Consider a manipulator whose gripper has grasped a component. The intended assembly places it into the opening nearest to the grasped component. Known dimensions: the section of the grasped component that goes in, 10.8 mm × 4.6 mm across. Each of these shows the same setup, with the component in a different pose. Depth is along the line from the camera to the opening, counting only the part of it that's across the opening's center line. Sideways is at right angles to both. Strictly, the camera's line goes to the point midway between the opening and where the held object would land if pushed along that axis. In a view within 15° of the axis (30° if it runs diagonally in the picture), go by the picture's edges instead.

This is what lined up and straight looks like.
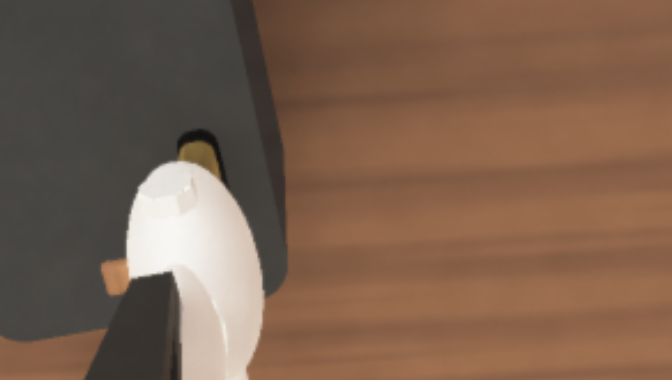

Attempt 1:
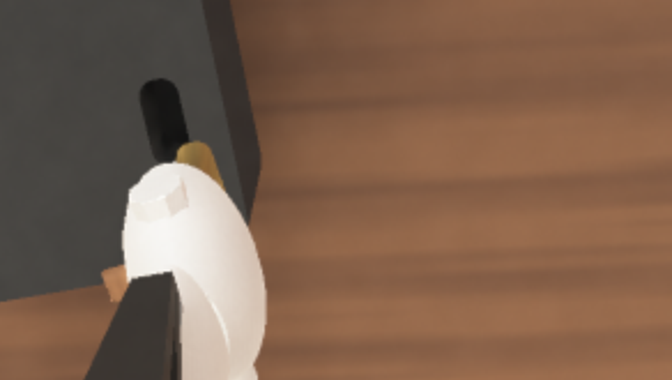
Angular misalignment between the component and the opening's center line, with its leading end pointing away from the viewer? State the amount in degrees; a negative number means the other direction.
-9
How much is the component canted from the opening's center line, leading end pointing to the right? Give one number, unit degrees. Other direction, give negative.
-7
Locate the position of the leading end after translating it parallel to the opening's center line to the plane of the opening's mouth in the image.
(210, 158)
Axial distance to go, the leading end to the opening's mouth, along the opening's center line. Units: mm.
Hard to tell when looking along the axis: probably 5 to 25 mm. A side view would settle it.

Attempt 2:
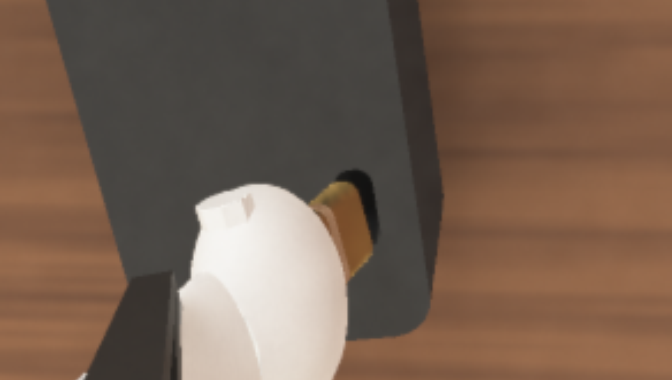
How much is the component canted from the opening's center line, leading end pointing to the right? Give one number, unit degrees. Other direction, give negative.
+15
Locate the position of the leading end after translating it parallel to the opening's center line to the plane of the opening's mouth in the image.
(360, 179)
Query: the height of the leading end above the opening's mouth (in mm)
12.8 mm

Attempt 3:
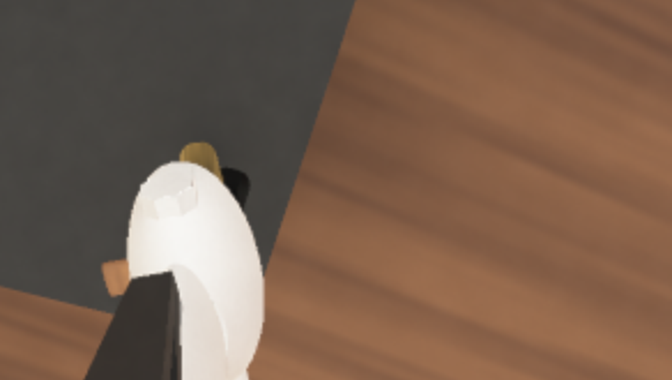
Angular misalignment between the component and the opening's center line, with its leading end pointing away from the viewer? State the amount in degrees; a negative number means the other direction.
0
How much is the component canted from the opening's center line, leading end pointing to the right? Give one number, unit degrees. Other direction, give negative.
0
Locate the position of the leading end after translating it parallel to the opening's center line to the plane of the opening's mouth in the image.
(206, 165)
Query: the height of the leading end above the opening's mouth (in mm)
4.3 mm

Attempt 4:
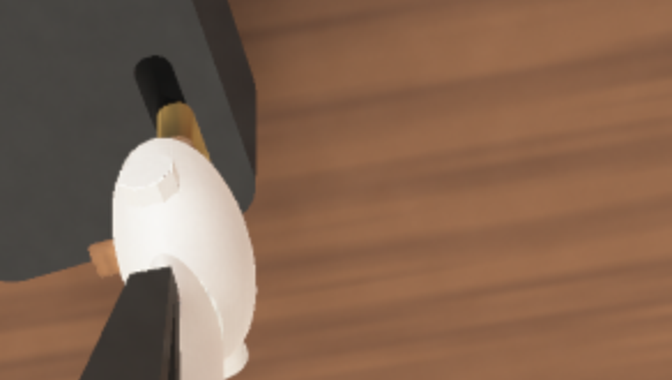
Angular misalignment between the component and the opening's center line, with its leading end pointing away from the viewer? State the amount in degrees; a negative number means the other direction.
-5
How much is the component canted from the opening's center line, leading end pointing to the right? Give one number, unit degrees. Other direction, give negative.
-3
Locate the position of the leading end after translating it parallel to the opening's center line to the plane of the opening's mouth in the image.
(189, 88)
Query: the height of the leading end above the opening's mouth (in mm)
16.2 mm
